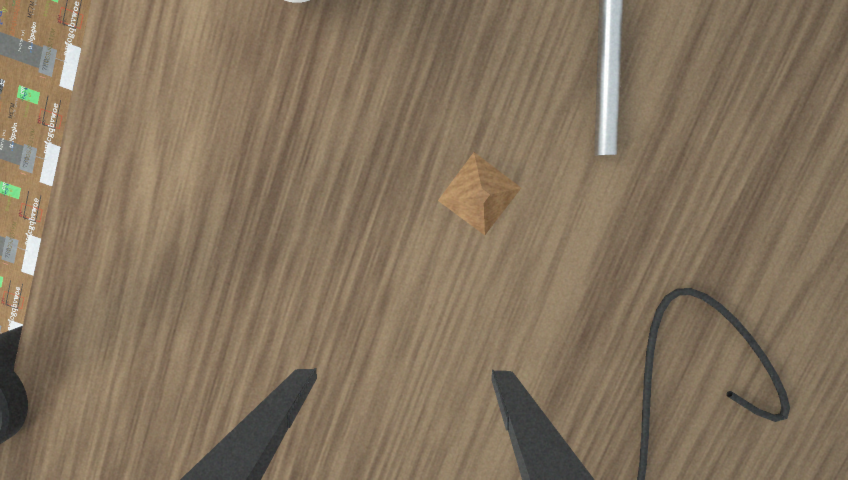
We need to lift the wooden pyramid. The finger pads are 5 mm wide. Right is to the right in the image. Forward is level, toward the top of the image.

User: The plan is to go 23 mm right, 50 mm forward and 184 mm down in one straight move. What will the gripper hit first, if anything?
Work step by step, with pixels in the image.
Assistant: Path of the gripper's tip: [403, 374] to [446, 206]
Height above the table: 187 mm to 2 mm
After 182 mm, a finger hits the wooden pyramid at [489, 208].
Answer: The wooden pyramid
